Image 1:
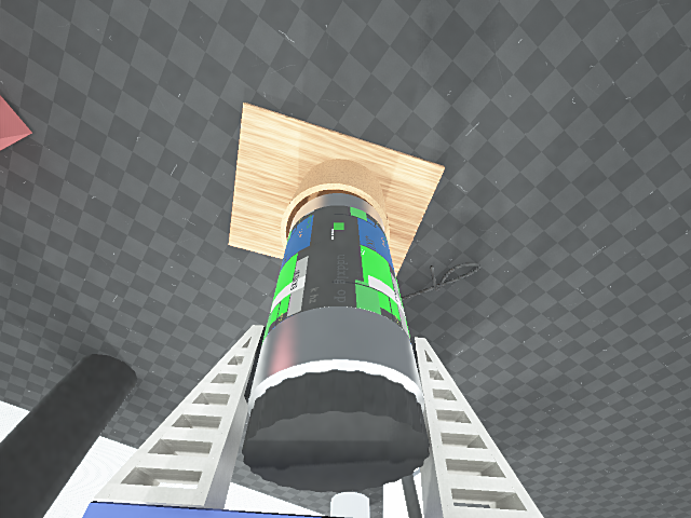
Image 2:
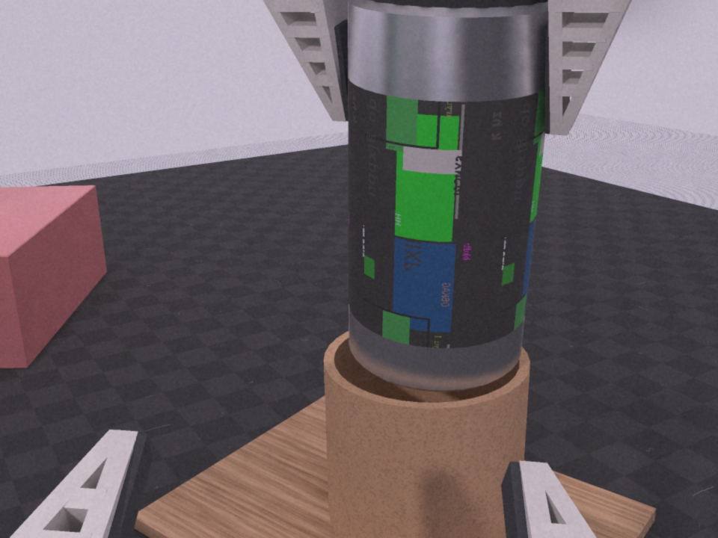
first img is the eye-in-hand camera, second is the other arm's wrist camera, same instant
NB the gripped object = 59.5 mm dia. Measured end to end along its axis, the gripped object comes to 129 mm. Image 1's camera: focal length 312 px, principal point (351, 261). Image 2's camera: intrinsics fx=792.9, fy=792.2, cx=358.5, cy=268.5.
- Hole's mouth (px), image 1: (335, 237)
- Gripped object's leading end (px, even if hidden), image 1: (337, 235)
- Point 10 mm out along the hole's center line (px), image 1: (333, 244)
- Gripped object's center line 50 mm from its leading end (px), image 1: (337, 287)
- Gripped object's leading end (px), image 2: (434, 345)
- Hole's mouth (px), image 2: (425, 356)
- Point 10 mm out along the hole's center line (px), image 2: (426, 330)
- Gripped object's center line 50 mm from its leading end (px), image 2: (441, 212)
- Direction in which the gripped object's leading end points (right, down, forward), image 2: [0.00, 0.90, 0.44]
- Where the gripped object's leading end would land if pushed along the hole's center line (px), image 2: (433, 354)
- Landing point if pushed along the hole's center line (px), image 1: (338, 233)
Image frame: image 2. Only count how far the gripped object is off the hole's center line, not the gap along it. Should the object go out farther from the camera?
No
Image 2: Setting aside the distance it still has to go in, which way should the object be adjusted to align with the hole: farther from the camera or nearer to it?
Nearer
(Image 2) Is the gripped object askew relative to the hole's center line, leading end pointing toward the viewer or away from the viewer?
Away
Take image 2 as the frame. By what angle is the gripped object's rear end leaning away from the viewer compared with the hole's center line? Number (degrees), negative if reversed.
-6
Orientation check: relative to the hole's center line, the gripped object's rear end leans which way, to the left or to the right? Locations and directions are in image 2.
Right
